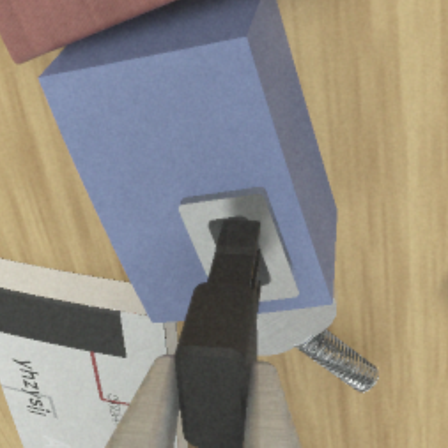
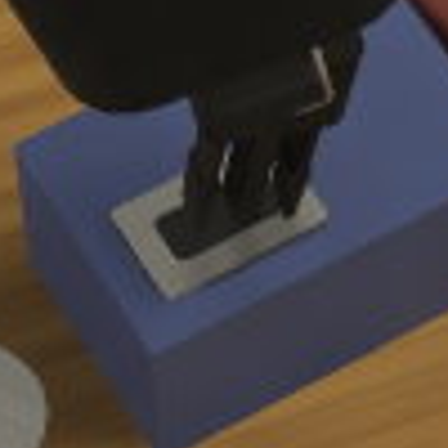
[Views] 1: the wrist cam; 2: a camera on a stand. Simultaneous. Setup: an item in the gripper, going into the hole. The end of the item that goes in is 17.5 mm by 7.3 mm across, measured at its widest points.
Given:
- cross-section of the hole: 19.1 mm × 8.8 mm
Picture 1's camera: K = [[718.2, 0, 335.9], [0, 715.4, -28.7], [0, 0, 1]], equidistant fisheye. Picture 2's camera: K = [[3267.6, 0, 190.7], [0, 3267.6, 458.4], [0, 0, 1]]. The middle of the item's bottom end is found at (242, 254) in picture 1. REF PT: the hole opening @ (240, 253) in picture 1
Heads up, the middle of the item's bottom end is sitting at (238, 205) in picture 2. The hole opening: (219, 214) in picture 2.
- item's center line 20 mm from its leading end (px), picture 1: (231, 311)
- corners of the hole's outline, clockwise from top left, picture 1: (205, 220), (247, 214), (273, 284), (234, 288)
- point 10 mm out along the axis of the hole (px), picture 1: (233, 285)
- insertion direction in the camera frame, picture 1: [0.03, -0.30, 0.95]
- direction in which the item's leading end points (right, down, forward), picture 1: [-0.01, -0.15, 0.99]
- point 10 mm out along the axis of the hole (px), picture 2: (218, 179)
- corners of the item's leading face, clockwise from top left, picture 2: (181, 192), (281, 176), (294, 217), (194, 233)
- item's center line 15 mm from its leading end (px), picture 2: (253, 151)
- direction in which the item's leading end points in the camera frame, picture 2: [-0.13, 0.45, 0.88]
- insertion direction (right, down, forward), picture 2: [0.03, 0.45, 0.89]
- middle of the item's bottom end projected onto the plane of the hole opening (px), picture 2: (238, 216)
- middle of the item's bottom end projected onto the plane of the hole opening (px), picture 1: (245, 244)
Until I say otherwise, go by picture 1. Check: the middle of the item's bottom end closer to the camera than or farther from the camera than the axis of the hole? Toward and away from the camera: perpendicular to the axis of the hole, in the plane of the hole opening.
closer
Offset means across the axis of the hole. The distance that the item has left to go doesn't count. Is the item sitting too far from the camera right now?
No
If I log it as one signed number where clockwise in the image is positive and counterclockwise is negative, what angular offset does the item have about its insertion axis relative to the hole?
14.9°
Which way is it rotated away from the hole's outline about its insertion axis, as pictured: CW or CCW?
CW
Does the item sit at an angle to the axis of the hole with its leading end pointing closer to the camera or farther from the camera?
farther
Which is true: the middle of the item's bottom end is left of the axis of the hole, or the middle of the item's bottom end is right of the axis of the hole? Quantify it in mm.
1 mm right
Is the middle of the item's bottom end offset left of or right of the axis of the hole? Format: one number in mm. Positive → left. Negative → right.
-1
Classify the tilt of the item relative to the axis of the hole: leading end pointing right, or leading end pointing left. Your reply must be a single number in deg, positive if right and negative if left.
-0.3
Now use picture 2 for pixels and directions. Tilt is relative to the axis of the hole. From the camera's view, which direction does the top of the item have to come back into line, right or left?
Left
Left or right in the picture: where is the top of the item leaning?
Right
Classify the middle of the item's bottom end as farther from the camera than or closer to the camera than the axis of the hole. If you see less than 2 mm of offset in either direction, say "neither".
neither
